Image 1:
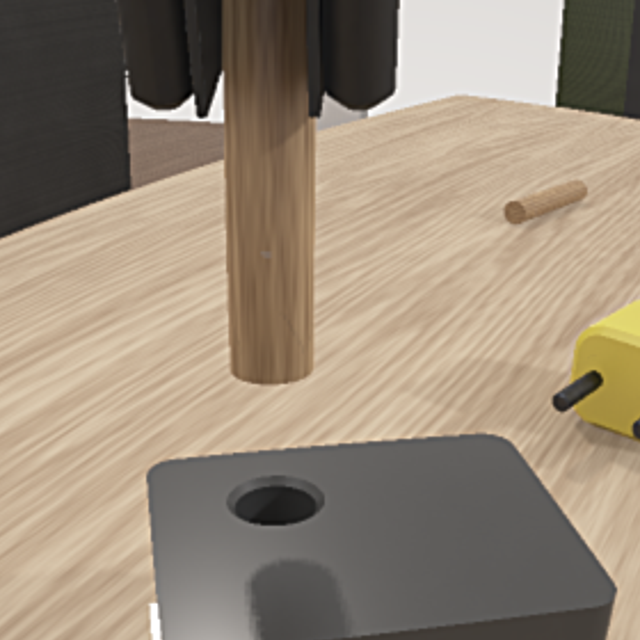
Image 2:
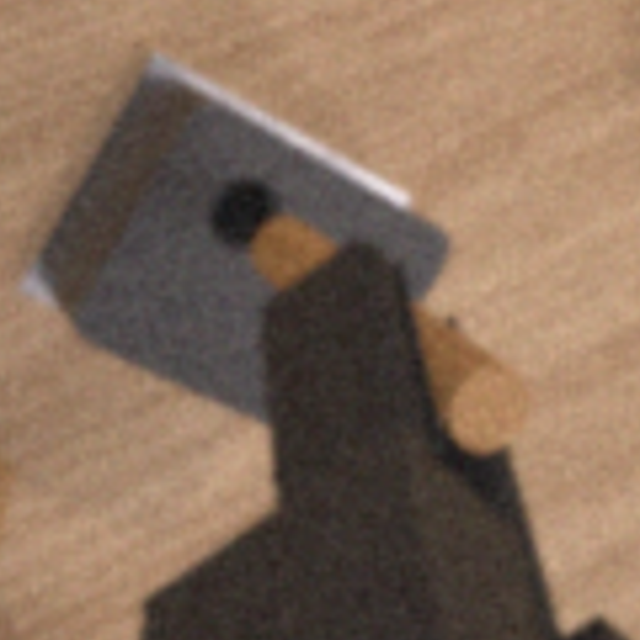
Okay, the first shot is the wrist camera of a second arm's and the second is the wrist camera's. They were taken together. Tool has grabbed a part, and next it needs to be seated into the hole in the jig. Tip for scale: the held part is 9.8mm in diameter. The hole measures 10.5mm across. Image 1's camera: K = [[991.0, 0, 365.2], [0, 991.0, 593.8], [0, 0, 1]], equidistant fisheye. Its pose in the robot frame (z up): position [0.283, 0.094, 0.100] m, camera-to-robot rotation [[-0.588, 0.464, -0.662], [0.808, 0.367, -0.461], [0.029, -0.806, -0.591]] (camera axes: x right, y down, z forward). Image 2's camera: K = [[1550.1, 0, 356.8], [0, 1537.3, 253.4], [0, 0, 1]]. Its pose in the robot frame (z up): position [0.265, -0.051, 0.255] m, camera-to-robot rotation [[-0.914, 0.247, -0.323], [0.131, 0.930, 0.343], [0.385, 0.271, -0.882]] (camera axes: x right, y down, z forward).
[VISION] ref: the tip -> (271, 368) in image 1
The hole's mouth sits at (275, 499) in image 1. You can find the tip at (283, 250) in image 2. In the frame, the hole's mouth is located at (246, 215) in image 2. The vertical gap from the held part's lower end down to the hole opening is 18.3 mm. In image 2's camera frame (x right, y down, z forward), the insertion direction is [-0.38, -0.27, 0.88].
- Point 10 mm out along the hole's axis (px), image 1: (274, 429)
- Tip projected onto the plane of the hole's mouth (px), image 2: (243, 218)
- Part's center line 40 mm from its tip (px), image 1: (270, 20)

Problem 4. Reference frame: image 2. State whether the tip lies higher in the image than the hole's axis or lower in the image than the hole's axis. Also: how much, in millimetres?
Lower, 0.4 mm
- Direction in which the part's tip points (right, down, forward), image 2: [-0.39, -0.27, 0.88]
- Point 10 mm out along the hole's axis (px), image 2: (267, 232)
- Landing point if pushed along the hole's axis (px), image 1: (274, 502)
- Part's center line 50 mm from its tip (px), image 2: (433, 365)

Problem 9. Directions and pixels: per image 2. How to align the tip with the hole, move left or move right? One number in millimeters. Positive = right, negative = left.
0.5

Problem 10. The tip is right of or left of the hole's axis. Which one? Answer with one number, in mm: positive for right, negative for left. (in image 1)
-0.1
